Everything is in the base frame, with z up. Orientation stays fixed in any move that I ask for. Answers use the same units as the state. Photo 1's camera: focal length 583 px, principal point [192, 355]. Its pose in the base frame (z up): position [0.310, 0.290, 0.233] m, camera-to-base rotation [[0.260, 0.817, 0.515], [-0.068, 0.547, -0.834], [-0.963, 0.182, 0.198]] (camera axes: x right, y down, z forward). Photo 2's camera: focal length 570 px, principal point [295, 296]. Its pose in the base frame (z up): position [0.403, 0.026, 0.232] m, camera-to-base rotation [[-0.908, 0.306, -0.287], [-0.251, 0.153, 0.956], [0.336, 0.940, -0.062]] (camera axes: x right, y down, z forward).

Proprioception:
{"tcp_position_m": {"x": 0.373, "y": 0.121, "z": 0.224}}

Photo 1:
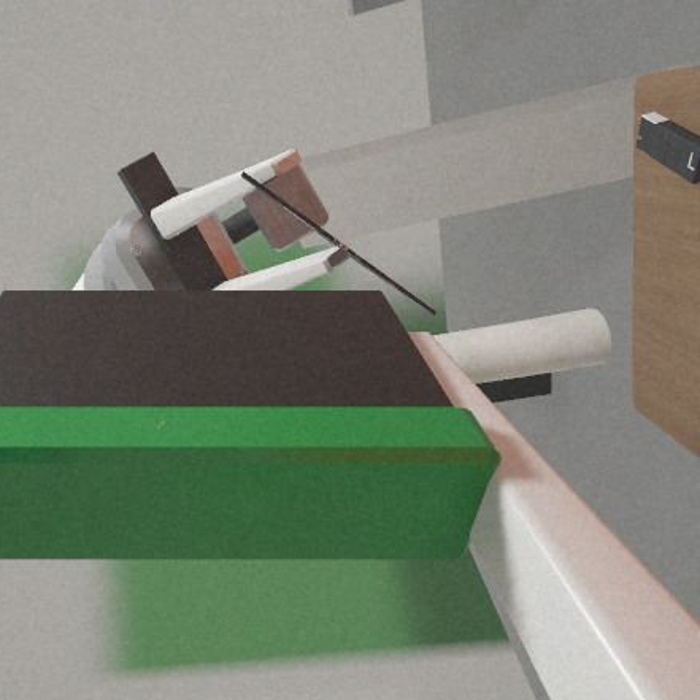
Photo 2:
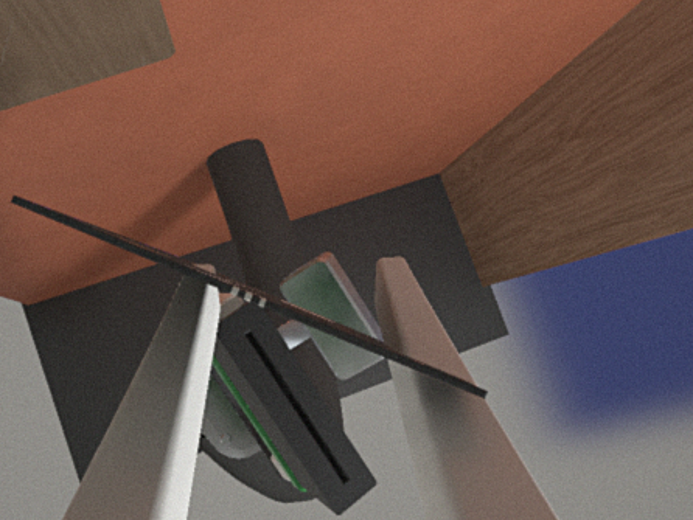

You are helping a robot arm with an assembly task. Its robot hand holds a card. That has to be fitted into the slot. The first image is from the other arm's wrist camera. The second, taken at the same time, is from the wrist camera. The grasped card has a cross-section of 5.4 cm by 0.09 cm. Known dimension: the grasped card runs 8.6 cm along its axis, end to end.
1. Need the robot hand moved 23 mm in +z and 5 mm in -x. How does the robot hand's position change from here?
{"x": -0.005, "y": 0.000, "z": 0.023}
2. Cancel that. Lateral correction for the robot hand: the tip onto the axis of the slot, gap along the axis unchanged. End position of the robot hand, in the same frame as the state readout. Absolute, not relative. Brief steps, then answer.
Now at {"x": 0.373, "y": 0.121, "z": 0.224}
Move by {"x": -0.003, "y": 0.002, "z": 0.033}
x: 0.373 - 0.003 = 0.370
y: 0.121 + 0.002 = 0.123
z: 0.224 + 0.033 = 0.257
So: {"x": 0.370, "y": 0.123, "z": 0.257}
